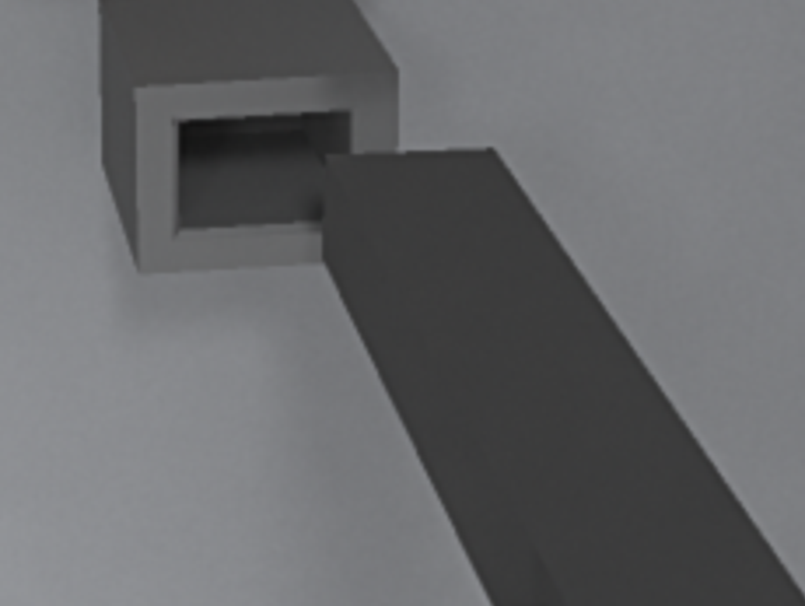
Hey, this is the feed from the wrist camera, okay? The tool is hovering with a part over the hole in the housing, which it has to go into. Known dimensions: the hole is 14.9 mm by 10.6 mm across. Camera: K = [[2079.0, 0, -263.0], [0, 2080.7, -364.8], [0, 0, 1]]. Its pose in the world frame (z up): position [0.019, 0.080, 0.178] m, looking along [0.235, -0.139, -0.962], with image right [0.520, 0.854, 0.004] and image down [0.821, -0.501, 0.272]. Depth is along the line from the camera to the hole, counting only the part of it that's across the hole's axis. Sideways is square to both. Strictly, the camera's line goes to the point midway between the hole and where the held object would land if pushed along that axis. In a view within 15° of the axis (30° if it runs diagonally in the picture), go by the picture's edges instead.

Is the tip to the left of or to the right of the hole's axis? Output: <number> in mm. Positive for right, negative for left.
9.2
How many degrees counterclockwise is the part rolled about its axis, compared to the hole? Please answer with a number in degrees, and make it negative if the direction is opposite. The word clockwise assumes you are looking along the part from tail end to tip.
-1
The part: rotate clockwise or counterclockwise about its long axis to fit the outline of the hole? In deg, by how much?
1° counterclockwise
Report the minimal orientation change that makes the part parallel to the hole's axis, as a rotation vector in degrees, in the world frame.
[0, 0, 0]
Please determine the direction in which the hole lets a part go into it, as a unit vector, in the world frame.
[0.00, 0.00, -1.00]
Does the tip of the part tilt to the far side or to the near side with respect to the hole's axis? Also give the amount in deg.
0°
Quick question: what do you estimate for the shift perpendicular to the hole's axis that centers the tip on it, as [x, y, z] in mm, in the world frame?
[-4.5, -9.0, 0.0]
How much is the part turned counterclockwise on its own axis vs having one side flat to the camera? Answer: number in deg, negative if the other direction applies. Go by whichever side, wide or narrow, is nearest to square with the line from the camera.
-29
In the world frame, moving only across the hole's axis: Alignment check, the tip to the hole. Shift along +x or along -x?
-x
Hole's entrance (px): (267, 174)
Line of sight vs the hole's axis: 33°
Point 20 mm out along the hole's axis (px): (332, 310)
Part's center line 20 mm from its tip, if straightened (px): (492, 348)
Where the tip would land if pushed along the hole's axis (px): (384, 165)
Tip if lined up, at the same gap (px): (285, 213)
